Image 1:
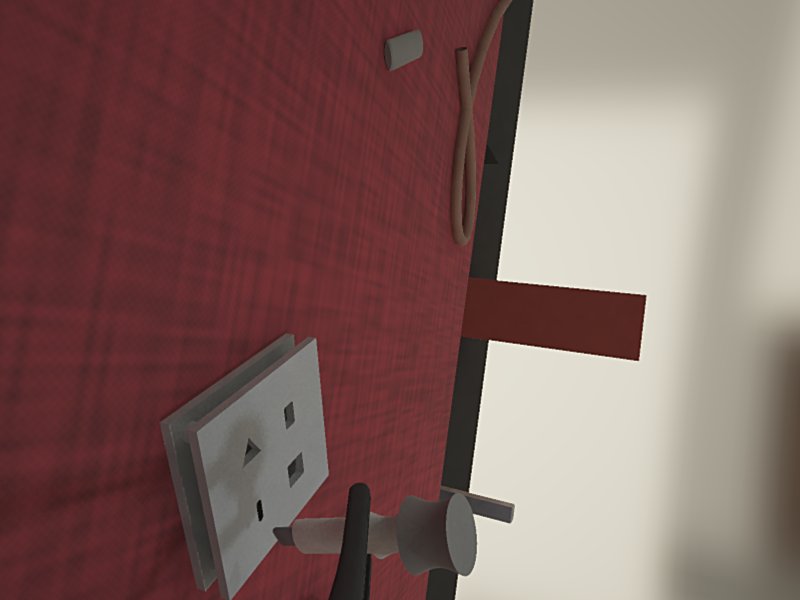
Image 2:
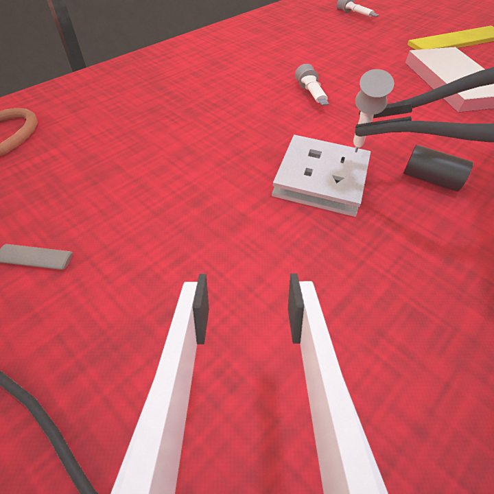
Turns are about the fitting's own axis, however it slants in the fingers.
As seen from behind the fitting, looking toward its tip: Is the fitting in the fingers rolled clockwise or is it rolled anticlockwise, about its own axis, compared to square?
Anticlockwise
